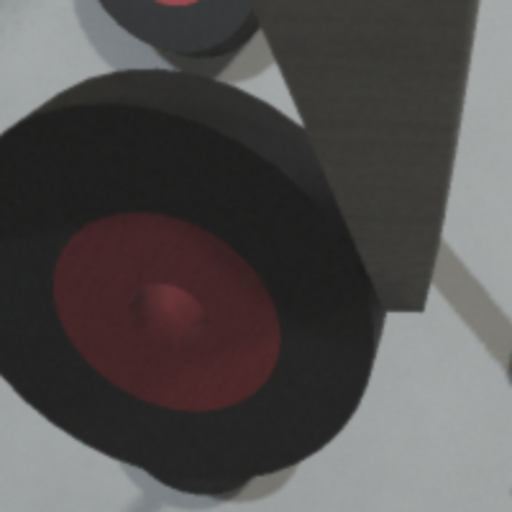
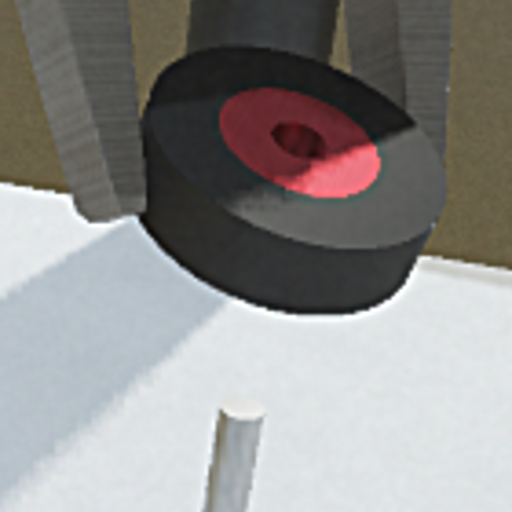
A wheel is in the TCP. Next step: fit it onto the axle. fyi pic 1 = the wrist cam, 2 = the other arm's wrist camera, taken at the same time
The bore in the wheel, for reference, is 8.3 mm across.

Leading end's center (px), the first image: [204, 266]
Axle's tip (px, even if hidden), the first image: [277, 257]
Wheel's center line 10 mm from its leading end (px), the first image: [179, 304]
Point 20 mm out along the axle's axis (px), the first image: [236, 269]
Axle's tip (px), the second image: [242, 407]
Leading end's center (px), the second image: [269, 211]
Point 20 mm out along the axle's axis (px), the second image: [262, 287]
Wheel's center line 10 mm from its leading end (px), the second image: [291, 159]
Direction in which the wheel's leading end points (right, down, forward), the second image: [-0.28, 0.79, 0.54]
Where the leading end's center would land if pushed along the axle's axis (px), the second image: [237, 403]
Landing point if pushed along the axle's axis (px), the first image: [276, 248]
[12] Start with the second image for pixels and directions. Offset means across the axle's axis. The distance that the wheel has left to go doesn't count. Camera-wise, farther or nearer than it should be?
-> Farther
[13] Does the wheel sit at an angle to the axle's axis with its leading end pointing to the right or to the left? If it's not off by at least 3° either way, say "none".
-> Left
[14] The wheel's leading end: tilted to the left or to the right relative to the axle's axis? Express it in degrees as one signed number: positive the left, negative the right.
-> 11
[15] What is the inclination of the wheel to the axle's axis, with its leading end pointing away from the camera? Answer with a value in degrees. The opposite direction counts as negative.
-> 16
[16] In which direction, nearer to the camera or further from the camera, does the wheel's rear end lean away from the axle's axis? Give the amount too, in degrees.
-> Nearer, 16°
